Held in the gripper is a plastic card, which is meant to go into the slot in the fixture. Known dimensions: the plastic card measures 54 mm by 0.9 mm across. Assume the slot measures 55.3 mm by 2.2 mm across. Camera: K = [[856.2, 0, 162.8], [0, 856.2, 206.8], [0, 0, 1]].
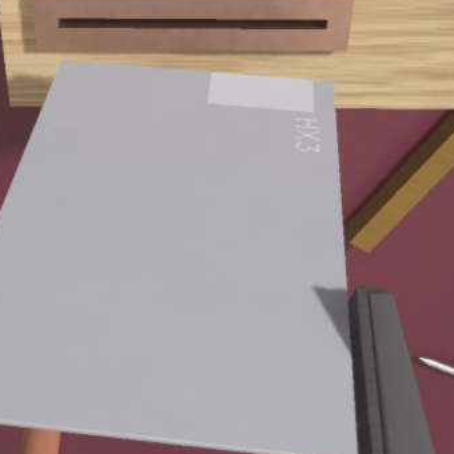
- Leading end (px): (196, 72)
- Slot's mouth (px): (192, 23)
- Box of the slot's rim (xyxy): [58, 18, 326, 29]
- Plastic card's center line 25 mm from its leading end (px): (183, 145)
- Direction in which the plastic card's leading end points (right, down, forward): [0.12, -0.64, 0.76]
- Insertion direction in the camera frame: [0.01, -0.59, 0.81]
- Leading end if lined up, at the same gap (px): (193, 47)
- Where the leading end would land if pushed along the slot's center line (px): (194, 47)

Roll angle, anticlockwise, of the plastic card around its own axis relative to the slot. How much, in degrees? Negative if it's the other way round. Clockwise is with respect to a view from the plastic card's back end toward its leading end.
-1

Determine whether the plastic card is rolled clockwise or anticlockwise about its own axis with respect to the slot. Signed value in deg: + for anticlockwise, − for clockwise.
-1

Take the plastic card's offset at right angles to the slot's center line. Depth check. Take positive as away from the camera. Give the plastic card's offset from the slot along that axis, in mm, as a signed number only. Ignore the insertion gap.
+5.4

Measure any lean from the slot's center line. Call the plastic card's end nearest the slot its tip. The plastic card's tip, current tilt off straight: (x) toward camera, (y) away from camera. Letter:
x

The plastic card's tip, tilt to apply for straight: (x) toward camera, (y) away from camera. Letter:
y

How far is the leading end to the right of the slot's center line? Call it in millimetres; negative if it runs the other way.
0.3

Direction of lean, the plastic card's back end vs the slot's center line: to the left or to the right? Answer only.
Left

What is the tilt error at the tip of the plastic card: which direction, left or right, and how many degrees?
Right, 6°
